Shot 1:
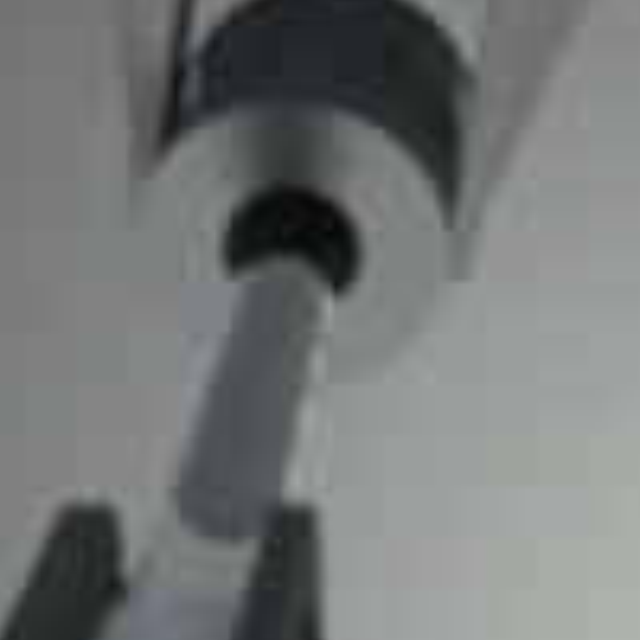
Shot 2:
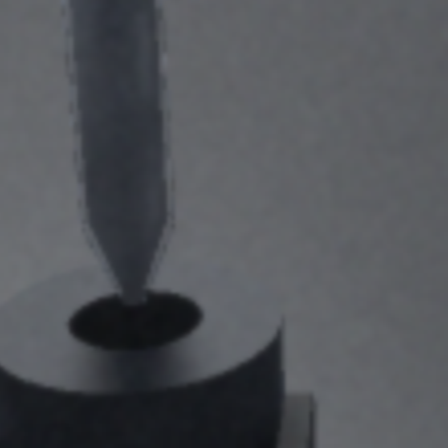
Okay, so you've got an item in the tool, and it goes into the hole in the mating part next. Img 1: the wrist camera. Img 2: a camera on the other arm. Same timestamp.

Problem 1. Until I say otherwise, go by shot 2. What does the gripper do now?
It's lined up and straight, so slide it straight in.
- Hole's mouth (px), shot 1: (291, 251)
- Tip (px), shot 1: (291, 269)
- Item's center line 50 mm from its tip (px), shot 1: (195, 607)
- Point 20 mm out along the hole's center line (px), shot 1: (260, 359)
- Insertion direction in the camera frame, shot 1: [0.01, -0.34, 0.94]
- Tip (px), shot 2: (134, 301)
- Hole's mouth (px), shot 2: (136, 319)
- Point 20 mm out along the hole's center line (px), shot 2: (120, 102)
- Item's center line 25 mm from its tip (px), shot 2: (114, 26)
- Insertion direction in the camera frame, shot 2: [0.00, 0.94, 0.35]
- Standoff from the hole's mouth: 1 mm
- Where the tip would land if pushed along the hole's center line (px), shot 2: (134, 313)
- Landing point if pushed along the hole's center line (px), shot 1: (293, 263)
